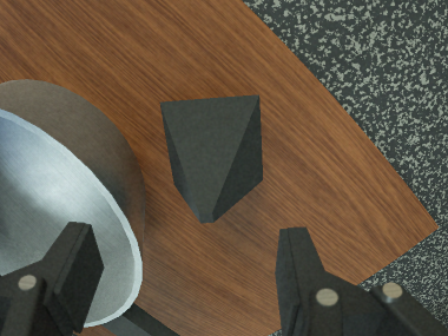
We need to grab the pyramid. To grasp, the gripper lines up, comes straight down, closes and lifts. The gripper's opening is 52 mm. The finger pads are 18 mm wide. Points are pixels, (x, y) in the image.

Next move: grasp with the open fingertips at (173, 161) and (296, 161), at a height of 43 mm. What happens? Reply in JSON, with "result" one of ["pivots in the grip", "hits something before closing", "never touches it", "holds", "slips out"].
{"result": "holds"}
